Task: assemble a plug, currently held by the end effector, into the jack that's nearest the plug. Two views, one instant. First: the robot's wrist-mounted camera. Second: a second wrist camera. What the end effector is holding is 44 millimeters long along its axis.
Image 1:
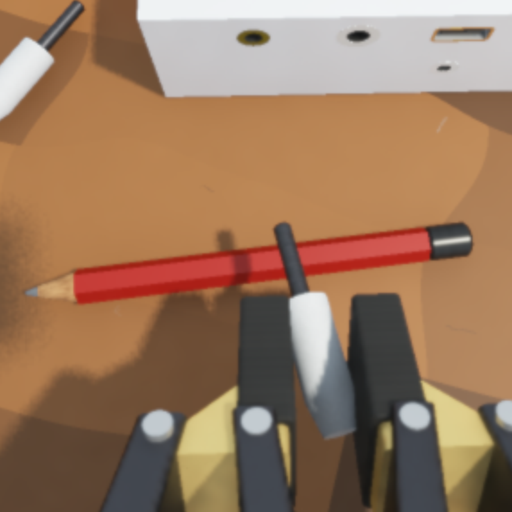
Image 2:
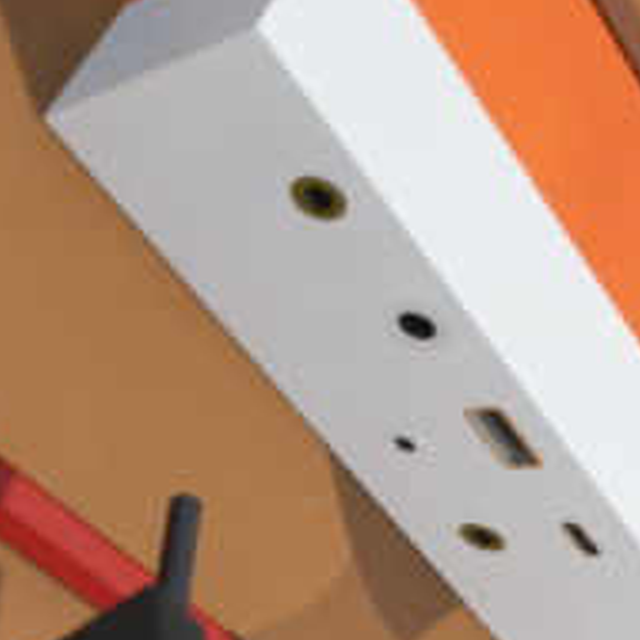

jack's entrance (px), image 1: (253, 37)
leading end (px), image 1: (281, 225)
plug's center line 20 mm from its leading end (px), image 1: (305, 311)
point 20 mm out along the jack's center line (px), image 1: (254, 116)
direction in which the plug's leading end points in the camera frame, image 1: [-0.25, -0.84, 0.49]
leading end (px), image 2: (186, 498)
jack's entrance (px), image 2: (318, 198)
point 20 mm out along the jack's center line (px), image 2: (255, 310)
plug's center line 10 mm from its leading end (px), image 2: (174, 577)
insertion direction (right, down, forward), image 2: [0.47, -0.76, 0.45]
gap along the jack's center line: 4.5 cm
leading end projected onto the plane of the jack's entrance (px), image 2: (333, 229)
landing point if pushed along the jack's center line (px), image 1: (276, 40)
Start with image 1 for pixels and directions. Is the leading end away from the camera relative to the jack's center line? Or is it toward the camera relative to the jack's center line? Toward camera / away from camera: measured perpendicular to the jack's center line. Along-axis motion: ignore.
away
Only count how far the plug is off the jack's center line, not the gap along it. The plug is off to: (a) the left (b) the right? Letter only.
b
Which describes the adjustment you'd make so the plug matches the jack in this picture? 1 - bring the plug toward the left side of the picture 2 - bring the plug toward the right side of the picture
1
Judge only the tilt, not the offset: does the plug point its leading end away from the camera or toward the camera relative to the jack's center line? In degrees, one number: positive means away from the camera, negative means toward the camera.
12
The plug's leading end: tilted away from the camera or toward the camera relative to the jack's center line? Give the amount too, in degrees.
12° away
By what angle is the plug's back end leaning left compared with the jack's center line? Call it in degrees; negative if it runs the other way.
-13
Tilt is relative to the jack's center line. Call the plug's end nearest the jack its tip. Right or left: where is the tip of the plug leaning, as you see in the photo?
left
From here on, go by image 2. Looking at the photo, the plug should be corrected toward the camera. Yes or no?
Yes
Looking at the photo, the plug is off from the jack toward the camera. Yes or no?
No
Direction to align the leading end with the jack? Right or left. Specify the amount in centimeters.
0.4 cm left
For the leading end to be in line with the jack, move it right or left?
left
